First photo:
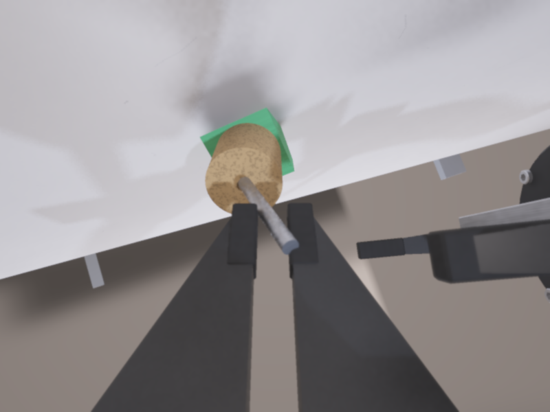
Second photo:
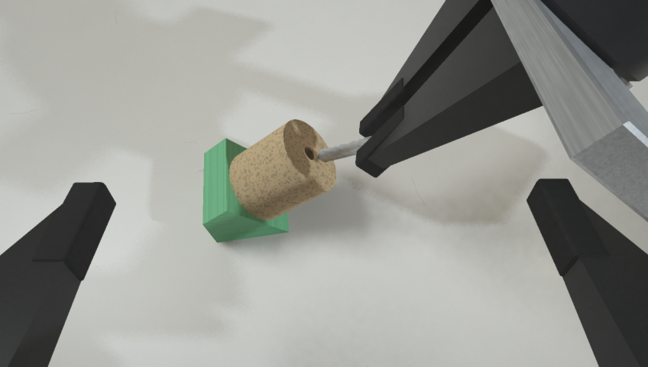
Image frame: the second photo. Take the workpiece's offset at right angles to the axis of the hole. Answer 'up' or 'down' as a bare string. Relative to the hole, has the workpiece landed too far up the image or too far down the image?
down

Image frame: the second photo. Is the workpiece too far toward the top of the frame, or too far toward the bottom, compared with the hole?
Too far toward the bottom

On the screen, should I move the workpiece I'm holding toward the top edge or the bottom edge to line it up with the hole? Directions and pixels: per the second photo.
top

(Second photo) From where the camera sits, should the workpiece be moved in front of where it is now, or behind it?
in front

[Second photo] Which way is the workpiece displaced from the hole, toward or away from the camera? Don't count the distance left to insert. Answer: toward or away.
away

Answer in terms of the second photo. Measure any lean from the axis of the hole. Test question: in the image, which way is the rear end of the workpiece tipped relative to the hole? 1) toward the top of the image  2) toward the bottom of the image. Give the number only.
2

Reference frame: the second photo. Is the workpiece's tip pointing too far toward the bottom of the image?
No

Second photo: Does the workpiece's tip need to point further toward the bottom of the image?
Yes

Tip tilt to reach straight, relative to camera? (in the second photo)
18.8° toward the camera.

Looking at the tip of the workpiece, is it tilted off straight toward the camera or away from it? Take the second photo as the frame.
Away
